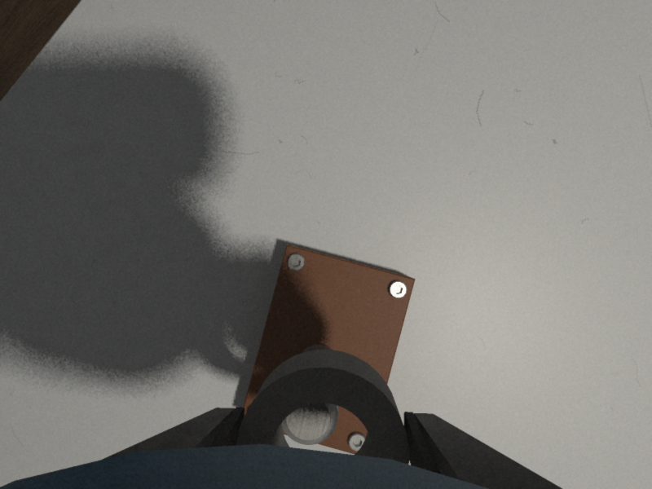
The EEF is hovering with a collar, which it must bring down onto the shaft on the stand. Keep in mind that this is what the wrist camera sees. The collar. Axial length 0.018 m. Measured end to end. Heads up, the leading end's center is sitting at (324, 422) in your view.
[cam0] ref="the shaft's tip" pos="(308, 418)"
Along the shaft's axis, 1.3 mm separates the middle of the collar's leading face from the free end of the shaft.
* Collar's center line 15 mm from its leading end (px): (322, 448)
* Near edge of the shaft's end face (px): (311, 396)
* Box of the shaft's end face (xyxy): [286, 396, 329, 440]
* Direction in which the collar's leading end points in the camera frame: [0.03, 0.01, 1.00]
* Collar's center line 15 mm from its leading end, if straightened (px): (322, 447)
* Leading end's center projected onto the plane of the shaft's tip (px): (325, 420)

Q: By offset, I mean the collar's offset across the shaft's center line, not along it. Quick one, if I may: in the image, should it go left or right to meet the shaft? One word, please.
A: left

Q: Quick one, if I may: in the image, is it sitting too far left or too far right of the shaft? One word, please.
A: right

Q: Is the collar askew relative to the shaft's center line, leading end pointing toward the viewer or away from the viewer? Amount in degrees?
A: Toward, 0.1°

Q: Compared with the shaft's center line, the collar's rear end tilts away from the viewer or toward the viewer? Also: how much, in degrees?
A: Away, 0.1°
